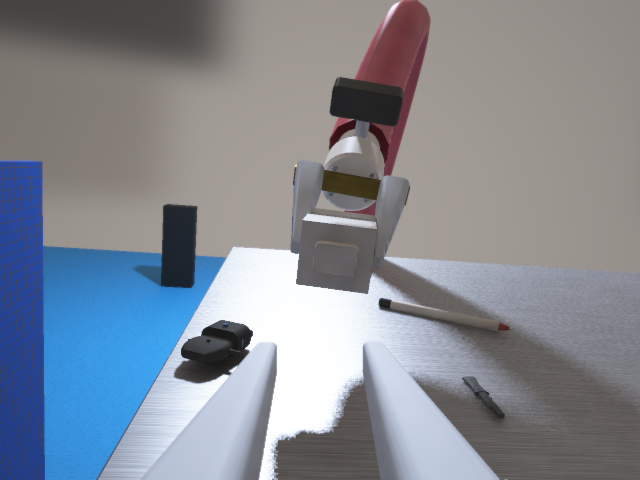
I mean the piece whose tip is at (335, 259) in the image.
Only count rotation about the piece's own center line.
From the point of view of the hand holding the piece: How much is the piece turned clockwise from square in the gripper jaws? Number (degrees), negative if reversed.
3
